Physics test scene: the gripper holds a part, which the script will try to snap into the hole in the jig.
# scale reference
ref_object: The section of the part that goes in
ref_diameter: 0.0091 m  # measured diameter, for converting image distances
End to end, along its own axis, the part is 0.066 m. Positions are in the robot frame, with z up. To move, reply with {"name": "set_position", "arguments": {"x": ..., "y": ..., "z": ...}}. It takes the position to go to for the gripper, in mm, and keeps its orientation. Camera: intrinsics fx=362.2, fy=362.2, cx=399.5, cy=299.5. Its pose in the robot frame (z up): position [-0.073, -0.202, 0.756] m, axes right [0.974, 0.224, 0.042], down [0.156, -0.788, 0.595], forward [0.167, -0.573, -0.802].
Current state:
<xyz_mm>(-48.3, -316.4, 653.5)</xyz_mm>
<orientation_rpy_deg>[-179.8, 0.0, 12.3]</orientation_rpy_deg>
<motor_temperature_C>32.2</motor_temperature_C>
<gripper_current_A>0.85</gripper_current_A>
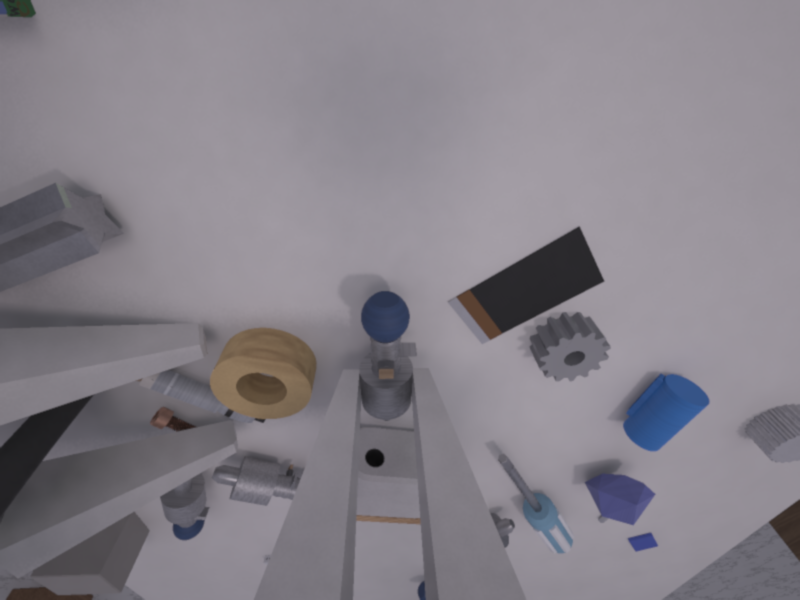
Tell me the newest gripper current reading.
0.85 A
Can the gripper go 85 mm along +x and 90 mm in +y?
{"name": "set_position", "arguments": {"x": 36.7, "y": -226.4, "z": 653.5}}
